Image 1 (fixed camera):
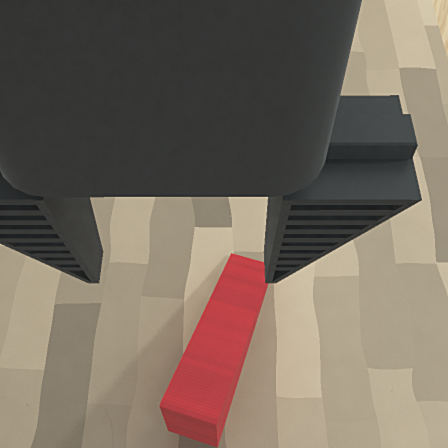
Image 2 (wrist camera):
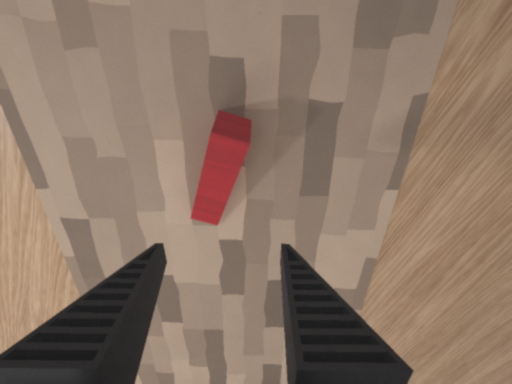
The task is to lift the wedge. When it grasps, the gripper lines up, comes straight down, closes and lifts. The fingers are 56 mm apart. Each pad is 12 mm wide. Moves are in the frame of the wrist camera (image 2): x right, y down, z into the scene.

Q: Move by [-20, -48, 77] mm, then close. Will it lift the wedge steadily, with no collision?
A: Yes
